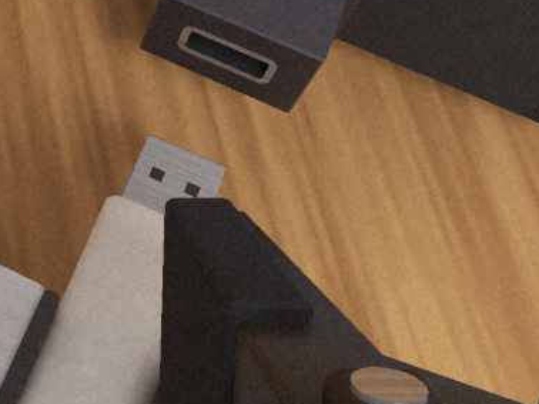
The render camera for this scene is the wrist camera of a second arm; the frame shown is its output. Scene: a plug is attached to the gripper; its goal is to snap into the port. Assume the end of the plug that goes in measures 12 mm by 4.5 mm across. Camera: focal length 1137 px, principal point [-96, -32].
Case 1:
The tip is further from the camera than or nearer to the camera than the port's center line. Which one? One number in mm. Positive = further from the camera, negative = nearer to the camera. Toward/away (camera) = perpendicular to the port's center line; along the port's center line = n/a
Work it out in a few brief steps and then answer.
Tip at [184, 156], port at [226, 55]
Gap along the axis ≈ 16.7 mm
Pushed straight in, it lands at [221, 67]
Its miss has a component of 13.6 px further from the camera
Scale that way ≈ 3.55 px/mm
Offset = 13.6 / 3.55 = 3.8 mm
Answer: 3.8

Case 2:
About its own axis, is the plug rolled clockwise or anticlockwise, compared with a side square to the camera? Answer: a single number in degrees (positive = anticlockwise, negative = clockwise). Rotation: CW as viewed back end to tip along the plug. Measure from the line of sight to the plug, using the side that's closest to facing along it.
-1

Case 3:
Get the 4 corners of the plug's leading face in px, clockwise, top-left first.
[148, 132], [227, 166], [221, 179], [144, 145]

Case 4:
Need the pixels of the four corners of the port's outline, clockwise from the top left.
[191, 30], [270, 64], [261, 79], [184, 46]

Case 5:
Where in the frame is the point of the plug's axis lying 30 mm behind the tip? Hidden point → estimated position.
[109, 339]

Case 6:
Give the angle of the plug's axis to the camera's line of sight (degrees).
62°

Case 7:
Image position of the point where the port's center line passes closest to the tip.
[189, 144]

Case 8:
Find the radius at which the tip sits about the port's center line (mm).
3.8 mm
